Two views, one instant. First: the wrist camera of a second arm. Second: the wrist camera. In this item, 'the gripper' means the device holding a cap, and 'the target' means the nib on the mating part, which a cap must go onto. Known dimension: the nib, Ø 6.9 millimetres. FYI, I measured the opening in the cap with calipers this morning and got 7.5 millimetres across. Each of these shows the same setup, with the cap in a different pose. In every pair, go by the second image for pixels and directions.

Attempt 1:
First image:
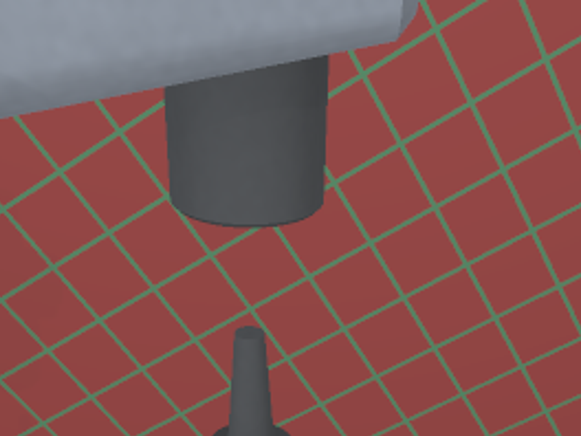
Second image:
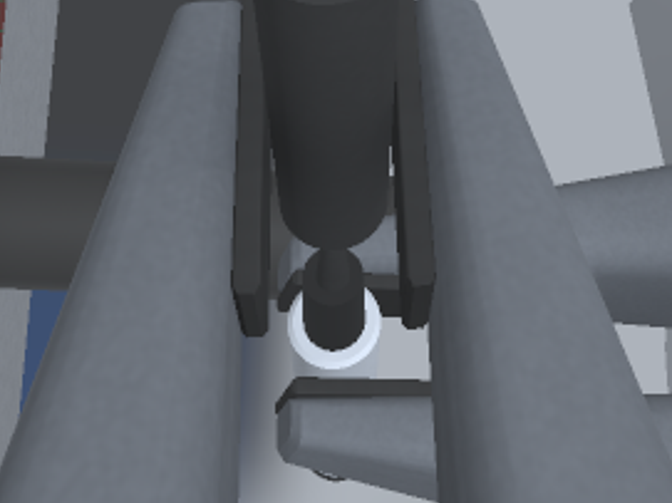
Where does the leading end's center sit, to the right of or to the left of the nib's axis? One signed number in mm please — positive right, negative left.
0.3
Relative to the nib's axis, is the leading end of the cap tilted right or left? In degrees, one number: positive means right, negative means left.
0
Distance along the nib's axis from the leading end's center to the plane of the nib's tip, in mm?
8.9 mm

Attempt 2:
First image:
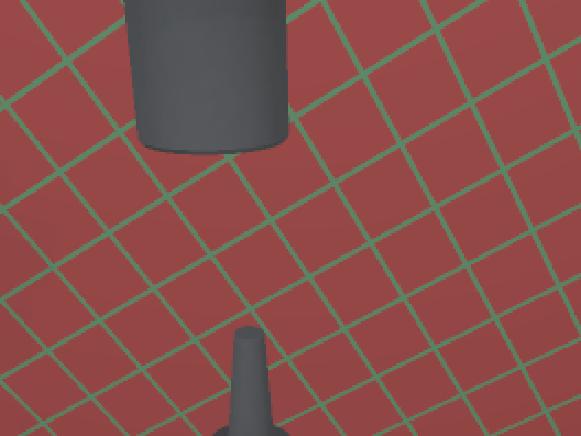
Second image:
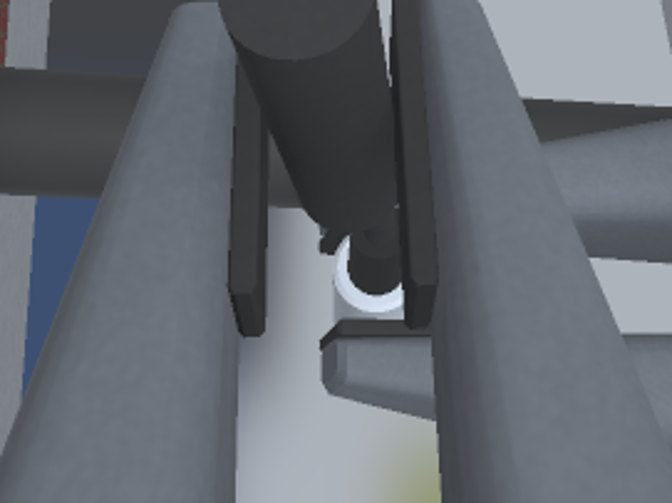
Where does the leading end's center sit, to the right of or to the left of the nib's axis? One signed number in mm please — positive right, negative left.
-3.1
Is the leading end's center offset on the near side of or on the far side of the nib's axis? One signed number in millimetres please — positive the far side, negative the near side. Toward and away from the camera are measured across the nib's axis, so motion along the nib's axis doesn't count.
-2.3
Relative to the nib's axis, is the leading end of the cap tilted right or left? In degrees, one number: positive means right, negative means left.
5
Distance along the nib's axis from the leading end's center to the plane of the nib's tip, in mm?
11.5 mm

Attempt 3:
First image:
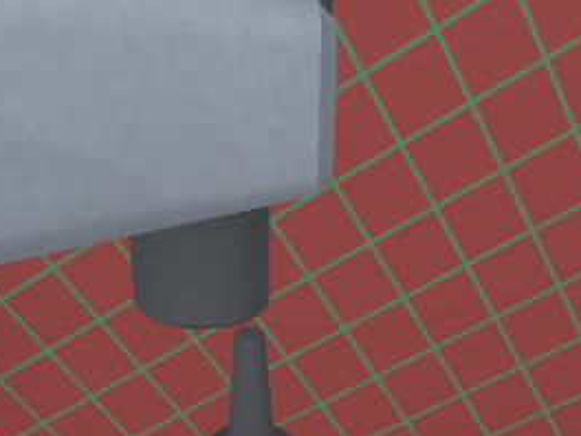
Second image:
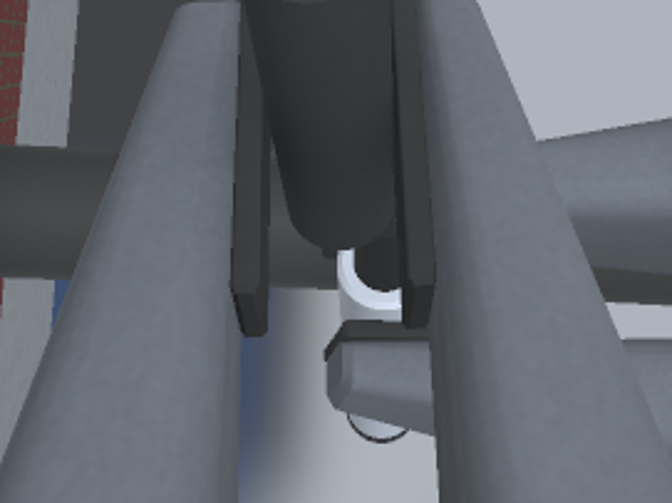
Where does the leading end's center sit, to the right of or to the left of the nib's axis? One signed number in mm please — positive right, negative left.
-4.1
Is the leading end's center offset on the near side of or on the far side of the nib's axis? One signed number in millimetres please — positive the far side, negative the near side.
-3.4
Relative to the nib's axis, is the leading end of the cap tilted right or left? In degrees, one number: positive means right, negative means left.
2
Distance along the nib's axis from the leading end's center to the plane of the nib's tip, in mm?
0.3 mm

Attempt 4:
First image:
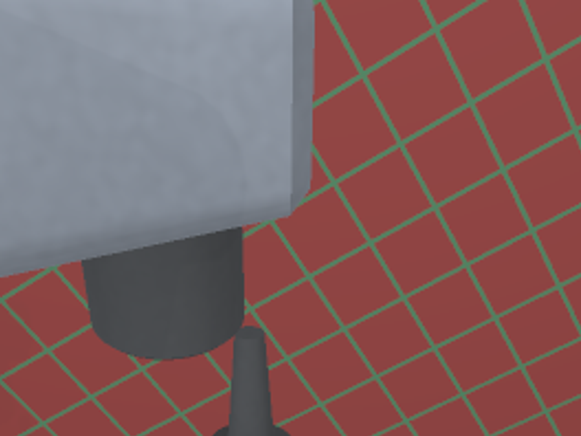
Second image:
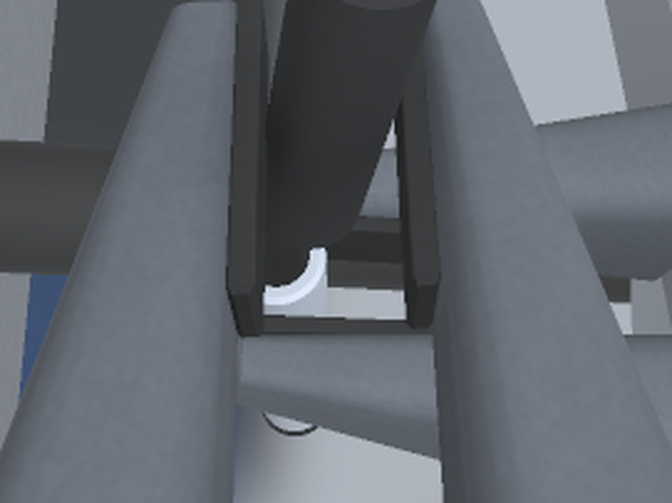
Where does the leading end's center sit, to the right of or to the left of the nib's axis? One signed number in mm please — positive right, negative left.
3.4
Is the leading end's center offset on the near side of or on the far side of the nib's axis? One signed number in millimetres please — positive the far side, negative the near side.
-5.4
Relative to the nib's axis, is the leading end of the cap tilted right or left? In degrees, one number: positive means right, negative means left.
-8
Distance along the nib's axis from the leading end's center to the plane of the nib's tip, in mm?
2.9 mm

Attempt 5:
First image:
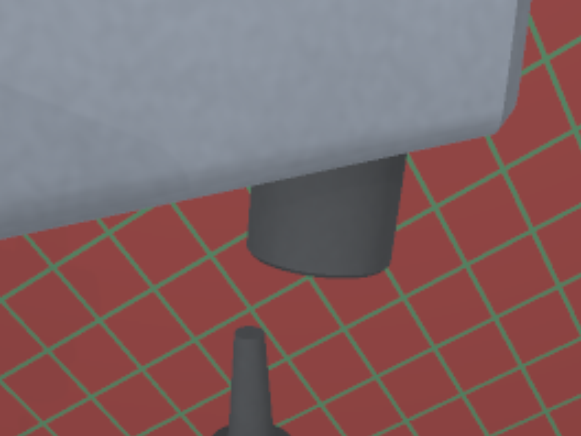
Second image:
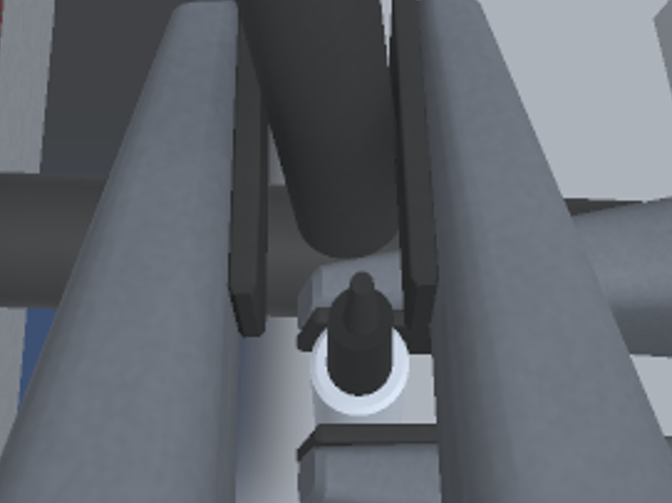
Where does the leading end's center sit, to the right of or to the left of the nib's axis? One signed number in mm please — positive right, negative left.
-1.1
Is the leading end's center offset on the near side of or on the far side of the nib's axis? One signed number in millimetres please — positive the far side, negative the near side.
4.5
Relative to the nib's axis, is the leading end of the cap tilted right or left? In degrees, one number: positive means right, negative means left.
6
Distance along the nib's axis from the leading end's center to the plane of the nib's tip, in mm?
5.0 mm
